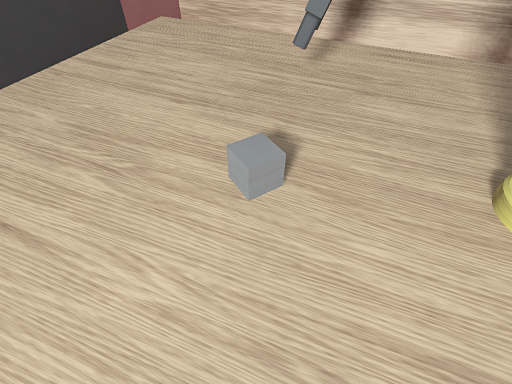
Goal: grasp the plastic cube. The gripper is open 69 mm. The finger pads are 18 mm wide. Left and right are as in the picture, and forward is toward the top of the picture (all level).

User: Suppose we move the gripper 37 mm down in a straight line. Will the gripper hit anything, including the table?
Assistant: No
